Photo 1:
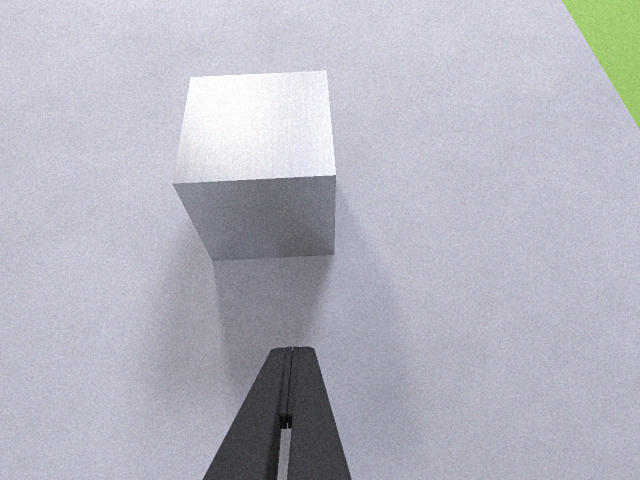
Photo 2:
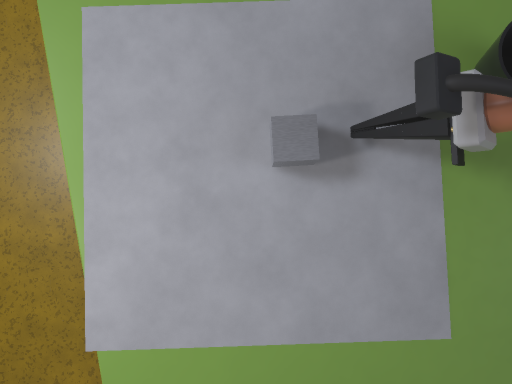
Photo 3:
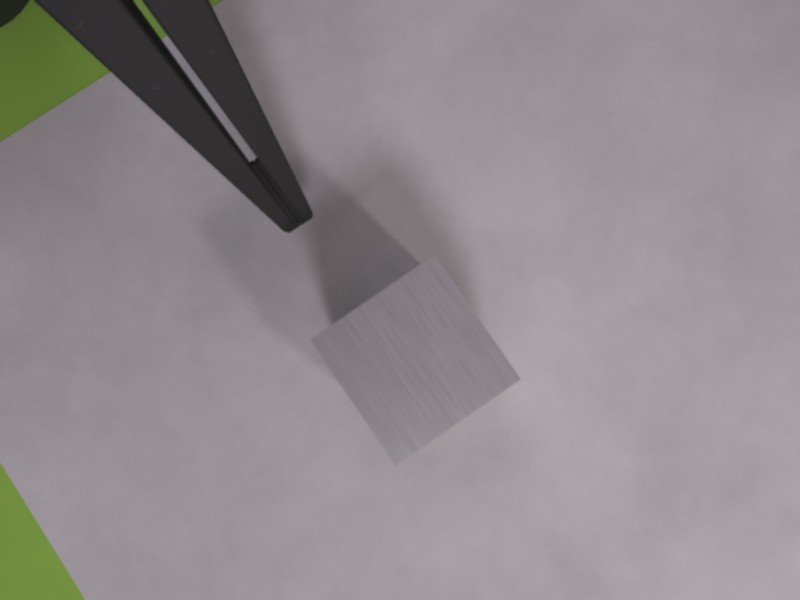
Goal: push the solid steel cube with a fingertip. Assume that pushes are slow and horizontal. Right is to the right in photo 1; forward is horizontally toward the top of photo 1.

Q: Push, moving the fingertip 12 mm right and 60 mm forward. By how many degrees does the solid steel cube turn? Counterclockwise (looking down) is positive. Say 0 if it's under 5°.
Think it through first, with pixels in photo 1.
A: The push goes from [293, 352] to [328, 198].
In photo 1, it goes mostly up.
The center of mass is at [266, 170]. Projected to the push's height, it's at [269, 185].
The push's line passes right of the center of mass.
Pushing up, right of the center of mass, turns it counterclockwise.
Answer: 23
